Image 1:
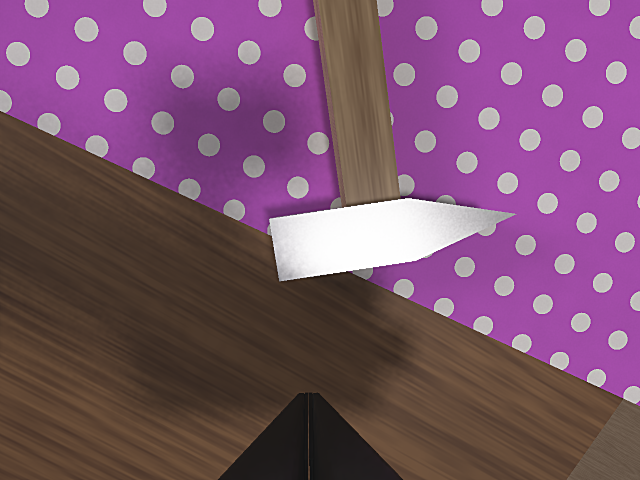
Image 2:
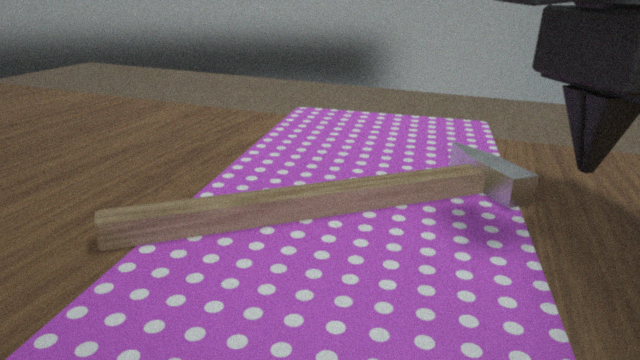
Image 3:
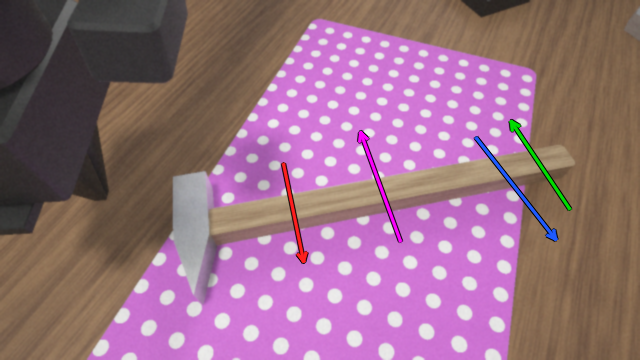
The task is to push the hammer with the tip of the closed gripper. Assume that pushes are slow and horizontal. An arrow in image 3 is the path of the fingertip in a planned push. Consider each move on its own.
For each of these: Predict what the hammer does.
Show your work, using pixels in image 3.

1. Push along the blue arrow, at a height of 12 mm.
Center of mass: [231, 219]
Path: [476, 137] to [555, 239]
Looking along the push, its line passes 178 mm left of the center of mass.
Pushing on the left turns it clockwise.
Answer: It slides, and turns clockwise by about 20° (seen from above).

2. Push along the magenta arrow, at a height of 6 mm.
Center of mass: [231, 219]
Path: [400, 241] to [360, 132]
Looking along the push, its line passes 99 mm right of the center of mass.
Pushing on the right turns it counterclockwise.
Answer: It slides, and turns counterclockwise by about 35° (seen from above).

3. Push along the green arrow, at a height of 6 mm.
Center of mass: [231, 219]
Path: [569, 208] to [511, 121]
Looking along the push, its line passes 213 mm right of the center of mass.
Pushing on the right turns it counterclockwise.
Answer: It slides, and turns counterclockwise by about 15° (seen from above).
